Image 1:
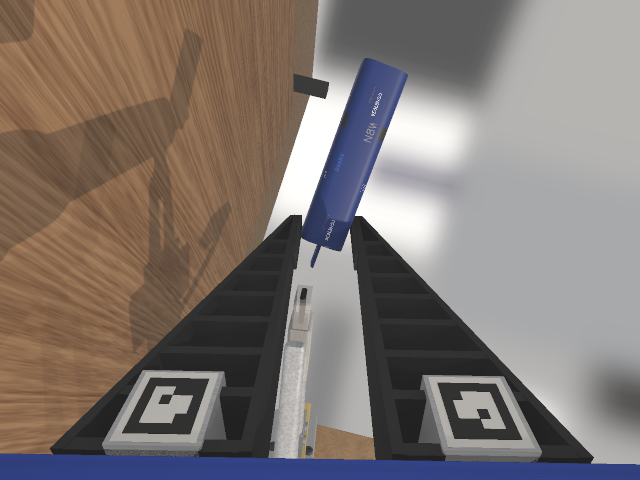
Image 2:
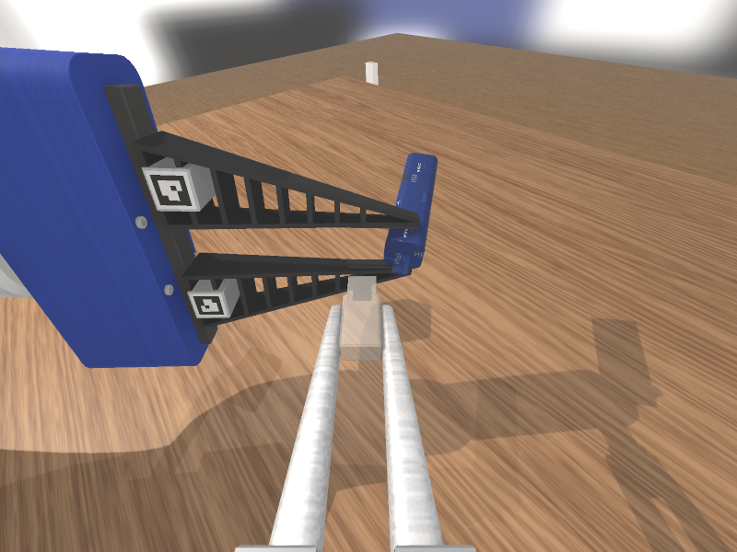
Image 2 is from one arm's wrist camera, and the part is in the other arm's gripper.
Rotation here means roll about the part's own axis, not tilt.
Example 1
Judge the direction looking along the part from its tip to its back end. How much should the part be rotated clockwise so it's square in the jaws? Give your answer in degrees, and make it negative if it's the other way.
-3
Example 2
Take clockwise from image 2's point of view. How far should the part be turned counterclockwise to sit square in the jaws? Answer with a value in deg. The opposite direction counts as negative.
3
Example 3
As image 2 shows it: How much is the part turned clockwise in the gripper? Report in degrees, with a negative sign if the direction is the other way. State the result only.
3
